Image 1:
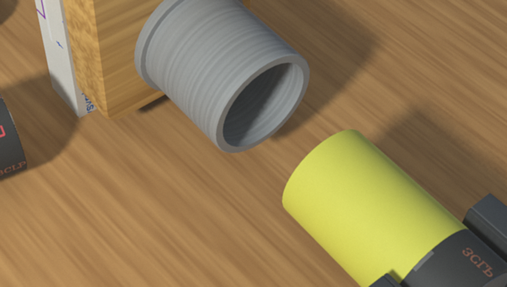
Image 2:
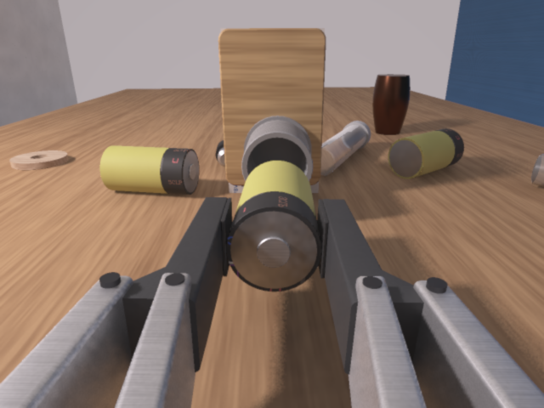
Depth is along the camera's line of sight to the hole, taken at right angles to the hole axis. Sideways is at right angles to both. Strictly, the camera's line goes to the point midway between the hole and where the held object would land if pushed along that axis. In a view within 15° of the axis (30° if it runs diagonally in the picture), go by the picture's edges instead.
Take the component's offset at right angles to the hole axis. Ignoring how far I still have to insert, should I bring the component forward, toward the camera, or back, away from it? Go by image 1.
I should bring it forward.
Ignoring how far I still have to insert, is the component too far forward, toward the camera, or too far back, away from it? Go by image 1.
It's too far back.
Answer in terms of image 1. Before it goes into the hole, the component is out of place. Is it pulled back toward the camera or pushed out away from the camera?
Pushed out
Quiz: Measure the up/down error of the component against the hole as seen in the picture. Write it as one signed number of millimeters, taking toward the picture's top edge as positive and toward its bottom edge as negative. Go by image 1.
-2 mm
